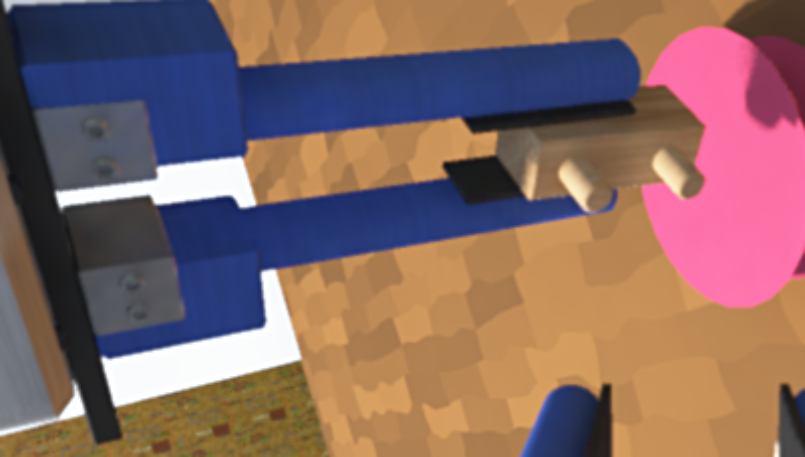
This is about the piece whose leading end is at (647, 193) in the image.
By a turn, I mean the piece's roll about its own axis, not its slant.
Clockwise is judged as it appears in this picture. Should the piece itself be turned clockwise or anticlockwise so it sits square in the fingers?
Anticlockwise
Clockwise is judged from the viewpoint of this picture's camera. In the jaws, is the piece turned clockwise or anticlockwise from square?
Clockwise
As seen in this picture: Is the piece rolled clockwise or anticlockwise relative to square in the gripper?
Clockwise
